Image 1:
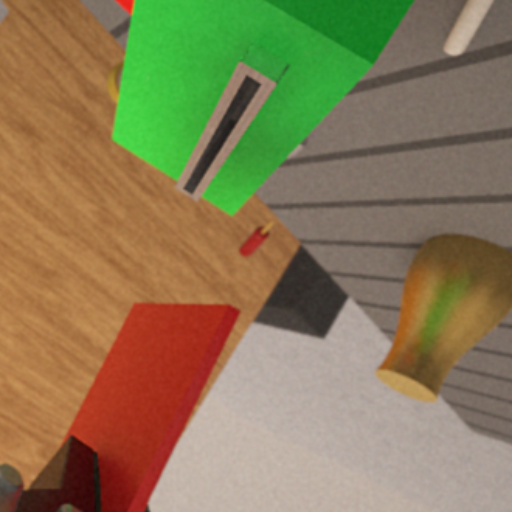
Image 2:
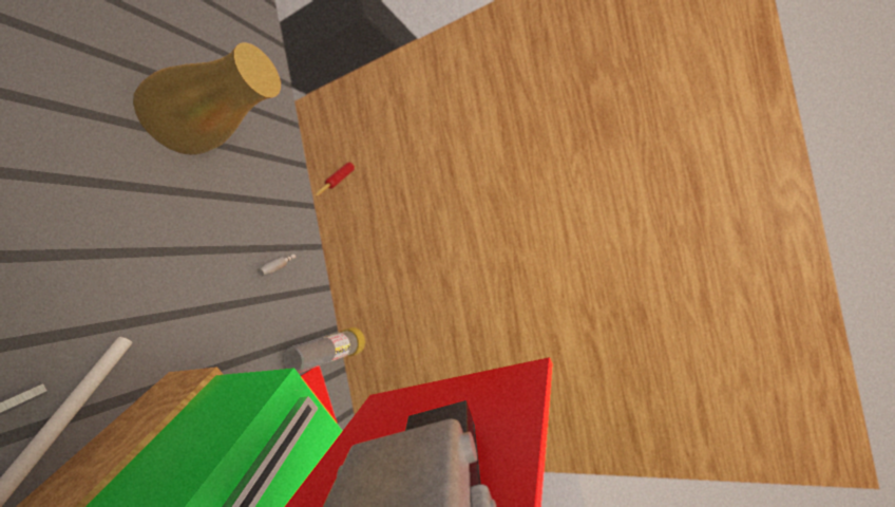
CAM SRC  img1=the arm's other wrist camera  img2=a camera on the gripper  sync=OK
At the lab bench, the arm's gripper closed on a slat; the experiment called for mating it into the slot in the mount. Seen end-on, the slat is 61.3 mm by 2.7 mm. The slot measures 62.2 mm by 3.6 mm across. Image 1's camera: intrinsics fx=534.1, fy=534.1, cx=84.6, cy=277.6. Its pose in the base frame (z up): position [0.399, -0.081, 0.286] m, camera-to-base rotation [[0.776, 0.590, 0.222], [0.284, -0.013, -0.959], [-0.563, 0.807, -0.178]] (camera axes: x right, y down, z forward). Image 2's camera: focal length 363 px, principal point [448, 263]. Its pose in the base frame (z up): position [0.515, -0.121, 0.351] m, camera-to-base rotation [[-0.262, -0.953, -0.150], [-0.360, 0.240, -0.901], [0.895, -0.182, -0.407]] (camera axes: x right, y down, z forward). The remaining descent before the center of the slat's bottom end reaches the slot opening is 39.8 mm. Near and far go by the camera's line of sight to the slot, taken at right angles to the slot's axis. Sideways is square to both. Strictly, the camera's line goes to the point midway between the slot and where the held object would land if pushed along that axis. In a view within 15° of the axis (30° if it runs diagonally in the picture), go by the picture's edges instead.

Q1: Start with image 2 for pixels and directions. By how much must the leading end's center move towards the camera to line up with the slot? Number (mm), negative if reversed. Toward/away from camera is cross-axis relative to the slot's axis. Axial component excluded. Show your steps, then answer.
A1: Image 2: leading end at [324, 460], slot at [264, 475]
Image 1: leading end at [175, 305], slot at [213, 148]
Let g be the gap along the axis, d the offset away from image 2's camera, and s the offset downward in image 2
s ≈ -5.9 mm
In image 2 it looks 16.2 mm out along the axis: 0.64 g + 0.76 d + 0.02 s = 16.2
In image 1 it looks 13.5 mm across the axis (right is positive): -0.87 d - 0.5 s = 13.5
Solving: g = 39.9 mm, d = -12.1 mm
=> -12.1

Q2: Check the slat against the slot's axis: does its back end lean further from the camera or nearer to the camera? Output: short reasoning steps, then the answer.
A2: If it were straight, the slat would be seen about 47° from end-on
It's seen about 43° from end-on
Its back end leans 47 - 43 = 4° nearer to the camera, so its leading end points further from the camera
=> nearer

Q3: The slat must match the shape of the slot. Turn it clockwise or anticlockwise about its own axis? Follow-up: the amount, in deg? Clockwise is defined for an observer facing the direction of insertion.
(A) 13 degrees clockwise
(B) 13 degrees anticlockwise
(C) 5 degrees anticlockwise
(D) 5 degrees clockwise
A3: B

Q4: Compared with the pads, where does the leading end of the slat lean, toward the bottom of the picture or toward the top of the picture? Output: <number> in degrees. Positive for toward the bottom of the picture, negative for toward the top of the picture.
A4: 7

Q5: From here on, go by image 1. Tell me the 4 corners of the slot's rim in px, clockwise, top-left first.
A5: [246, 74], [261, 84], [192, 195], [182, 188]

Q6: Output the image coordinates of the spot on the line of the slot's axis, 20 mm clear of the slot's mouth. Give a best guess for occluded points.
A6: [171, 209]

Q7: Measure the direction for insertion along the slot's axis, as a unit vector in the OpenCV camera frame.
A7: [0.56, -0.81, 0.18]

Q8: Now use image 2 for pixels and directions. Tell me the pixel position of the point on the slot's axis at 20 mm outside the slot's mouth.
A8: [302, 478]

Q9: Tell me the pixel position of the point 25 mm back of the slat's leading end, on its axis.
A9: [385, 452]

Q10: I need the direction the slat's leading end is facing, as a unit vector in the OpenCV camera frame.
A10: [-0.86, 0.31, 0.40]

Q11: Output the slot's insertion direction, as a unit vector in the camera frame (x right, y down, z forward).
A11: [-0.90, 0.18, 0.41]

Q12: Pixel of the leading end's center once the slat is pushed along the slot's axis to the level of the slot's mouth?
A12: [241, 455]

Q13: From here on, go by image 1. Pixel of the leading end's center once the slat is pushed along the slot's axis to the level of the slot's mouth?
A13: [259, 176]

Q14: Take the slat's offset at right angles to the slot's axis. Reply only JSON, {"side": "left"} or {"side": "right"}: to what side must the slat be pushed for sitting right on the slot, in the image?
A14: {"side": "left"}

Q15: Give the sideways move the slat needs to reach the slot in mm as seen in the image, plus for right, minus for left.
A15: -13.6 mm
